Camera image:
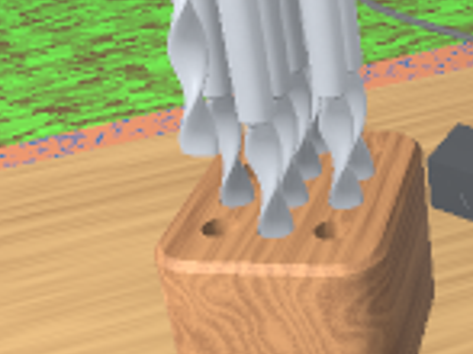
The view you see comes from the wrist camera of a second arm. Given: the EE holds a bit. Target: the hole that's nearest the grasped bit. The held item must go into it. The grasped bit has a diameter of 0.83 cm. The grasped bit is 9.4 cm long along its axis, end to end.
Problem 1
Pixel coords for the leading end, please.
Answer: (200, 152)

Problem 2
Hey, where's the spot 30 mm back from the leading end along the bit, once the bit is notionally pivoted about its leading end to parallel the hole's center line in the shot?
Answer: (174, 22)

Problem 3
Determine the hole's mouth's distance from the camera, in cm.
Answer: 27.6 cm

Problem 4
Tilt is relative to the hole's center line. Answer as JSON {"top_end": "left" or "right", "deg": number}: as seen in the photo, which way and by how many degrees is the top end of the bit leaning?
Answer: {"top_end": "right", "deg": 4}

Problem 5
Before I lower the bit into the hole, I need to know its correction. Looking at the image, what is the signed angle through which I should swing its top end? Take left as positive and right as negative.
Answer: 4°

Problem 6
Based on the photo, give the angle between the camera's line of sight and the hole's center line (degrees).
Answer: 60°

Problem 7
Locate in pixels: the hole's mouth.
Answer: (220, 227)

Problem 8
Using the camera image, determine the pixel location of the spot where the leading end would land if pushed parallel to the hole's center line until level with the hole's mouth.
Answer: (218, 246)

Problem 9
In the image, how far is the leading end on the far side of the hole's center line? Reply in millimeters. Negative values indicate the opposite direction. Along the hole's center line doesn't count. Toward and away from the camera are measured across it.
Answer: -8

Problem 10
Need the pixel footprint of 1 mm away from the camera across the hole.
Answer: 2.2

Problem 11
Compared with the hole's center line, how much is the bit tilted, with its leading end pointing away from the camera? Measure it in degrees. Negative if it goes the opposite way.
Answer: 0
